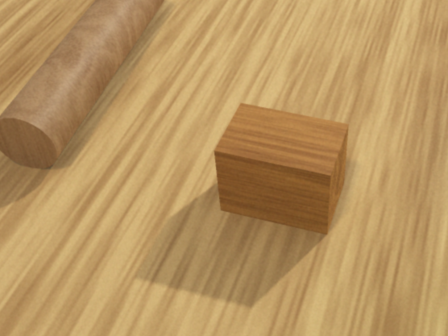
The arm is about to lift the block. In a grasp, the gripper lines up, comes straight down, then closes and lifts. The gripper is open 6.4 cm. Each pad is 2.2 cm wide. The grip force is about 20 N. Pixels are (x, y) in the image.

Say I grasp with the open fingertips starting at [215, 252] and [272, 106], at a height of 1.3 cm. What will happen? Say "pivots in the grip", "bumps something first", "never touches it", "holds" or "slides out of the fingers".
holds
